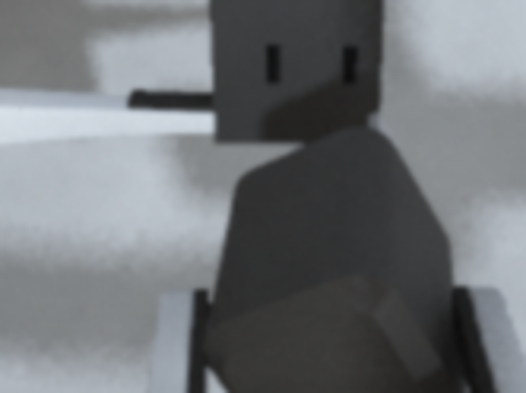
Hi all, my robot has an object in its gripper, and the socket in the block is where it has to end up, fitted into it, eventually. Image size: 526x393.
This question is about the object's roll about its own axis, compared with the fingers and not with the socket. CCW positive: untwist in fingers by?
-29°
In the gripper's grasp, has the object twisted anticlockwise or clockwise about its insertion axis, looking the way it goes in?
Anticlockwise
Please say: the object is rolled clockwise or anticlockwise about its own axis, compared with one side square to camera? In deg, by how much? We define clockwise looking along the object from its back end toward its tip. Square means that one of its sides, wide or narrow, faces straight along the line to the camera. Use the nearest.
Anticlockwise, 29°
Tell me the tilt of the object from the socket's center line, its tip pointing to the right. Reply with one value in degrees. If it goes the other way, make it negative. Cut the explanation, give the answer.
3
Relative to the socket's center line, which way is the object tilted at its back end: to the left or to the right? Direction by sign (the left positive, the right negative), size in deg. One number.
3
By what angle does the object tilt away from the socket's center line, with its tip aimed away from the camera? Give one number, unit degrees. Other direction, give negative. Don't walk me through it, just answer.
1
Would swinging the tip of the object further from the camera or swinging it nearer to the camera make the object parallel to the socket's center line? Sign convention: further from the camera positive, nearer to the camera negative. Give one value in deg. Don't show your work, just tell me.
-1
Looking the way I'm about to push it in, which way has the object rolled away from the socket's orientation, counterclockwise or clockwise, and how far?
Counterclockwise, 29°.
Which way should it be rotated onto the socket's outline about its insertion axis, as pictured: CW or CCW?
CW
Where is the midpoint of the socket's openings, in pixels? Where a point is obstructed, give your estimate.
(311, 64)
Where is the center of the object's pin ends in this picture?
(344, 146)
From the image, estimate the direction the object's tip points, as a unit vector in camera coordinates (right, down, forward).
[0.11, -0.41, 0.91]
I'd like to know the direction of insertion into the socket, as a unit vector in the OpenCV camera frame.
[0.06, -0.42, 0.91]
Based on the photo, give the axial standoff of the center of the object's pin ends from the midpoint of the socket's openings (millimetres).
25 mm
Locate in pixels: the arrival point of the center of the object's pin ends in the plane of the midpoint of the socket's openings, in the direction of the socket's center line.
(340, 66)
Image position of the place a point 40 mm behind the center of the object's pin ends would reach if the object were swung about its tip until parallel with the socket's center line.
(355, 336)
